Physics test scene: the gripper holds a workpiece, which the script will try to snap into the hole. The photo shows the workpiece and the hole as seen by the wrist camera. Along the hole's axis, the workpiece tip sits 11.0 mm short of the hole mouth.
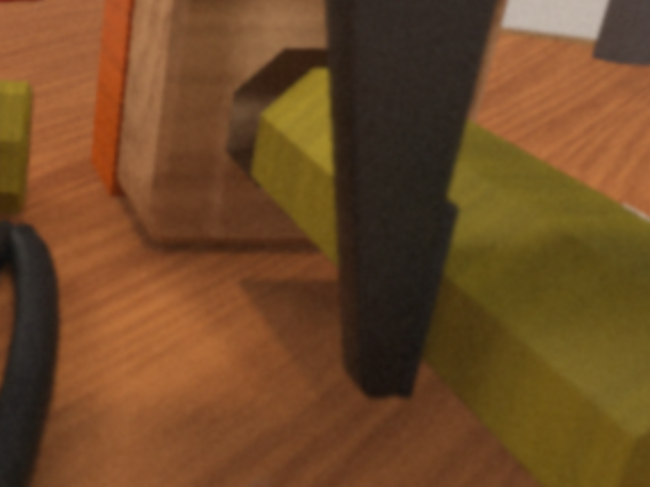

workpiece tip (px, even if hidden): (328, 142)
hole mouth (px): (302, 122)
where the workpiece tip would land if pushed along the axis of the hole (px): (302, 122)
